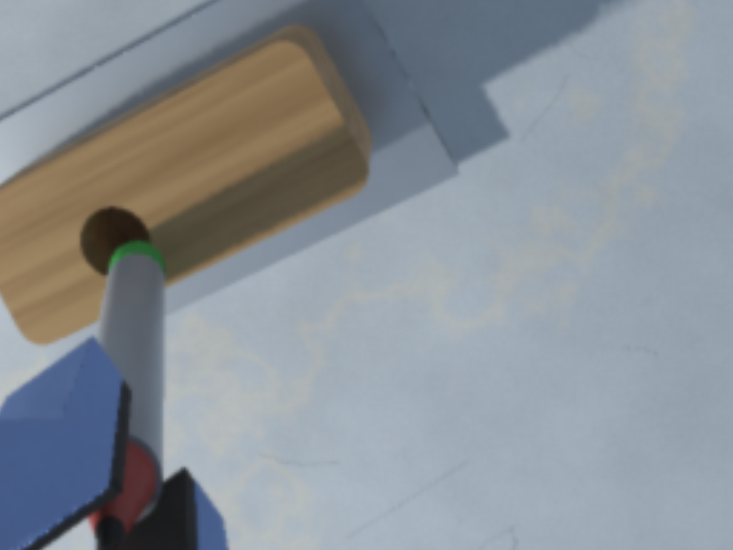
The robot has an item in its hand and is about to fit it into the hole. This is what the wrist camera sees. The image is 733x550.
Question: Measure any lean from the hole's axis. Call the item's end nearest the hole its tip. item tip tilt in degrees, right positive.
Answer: -13
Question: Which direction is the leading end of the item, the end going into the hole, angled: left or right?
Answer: left
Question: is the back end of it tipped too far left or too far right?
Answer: right
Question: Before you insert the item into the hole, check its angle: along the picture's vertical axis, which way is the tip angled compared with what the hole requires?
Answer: Down
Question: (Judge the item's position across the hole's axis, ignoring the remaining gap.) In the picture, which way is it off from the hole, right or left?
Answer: right
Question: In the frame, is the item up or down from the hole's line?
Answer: It's down from the line in the frame.
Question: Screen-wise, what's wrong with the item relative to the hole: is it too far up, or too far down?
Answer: It's too far down on the screen.
